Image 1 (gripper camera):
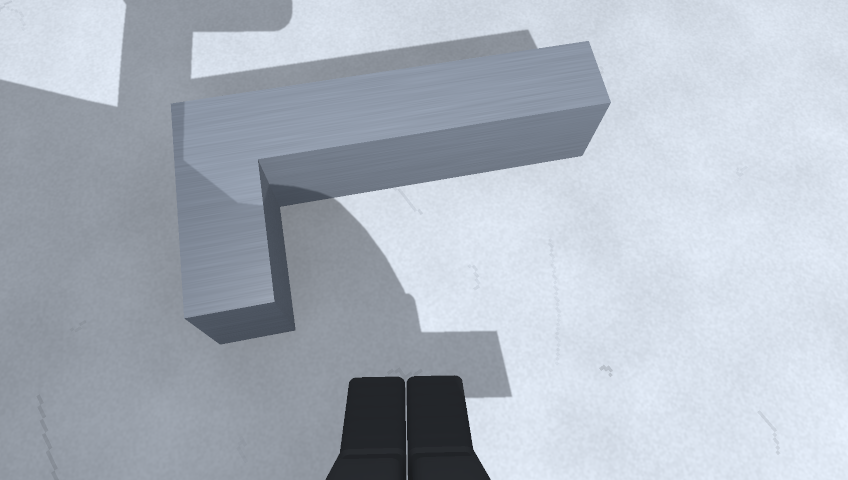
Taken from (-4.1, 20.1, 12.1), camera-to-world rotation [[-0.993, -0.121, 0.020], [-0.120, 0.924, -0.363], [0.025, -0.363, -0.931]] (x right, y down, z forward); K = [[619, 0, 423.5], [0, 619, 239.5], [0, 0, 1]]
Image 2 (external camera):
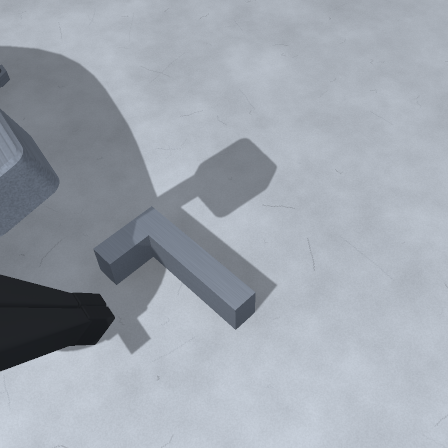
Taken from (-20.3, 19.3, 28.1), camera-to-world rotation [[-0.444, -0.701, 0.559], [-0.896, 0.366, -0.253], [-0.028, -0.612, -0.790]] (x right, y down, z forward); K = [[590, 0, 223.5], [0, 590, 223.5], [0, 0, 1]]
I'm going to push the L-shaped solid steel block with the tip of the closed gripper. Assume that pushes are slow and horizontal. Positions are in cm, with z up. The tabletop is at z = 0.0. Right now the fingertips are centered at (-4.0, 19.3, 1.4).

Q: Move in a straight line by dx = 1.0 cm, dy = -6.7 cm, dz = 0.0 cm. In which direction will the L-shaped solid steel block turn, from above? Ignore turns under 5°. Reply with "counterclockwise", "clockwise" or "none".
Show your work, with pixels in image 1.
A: The push goes from (406, 426) to (401, 82).
In image 1, it goes mostly up.
The center of mass is at (357, 160). Projected to the push's height, it's at (356, 151).
The push's line passes right of the center of mass.
Pushing up, right of the center of mass, turns it counterclockwise.
Answer: counterclockwise
